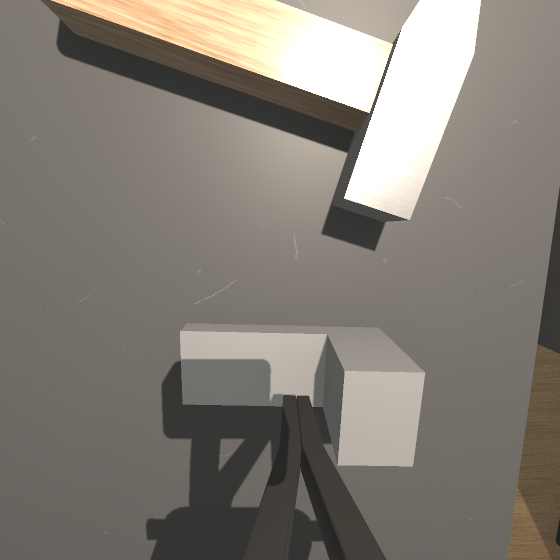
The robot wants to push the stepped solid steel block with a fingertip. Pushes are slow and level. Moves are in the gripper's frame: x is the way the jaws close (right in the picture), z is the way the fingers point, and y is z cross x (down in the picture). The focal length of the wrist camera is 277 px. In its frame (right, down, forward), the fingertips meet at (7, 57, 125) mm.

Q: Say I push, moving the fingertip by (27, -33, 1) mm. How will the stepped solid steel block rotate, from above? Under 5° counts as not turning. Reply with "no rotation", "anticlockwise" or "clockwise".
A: clockwise

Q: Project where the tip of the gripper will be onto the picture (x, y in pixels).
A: (360, 339)
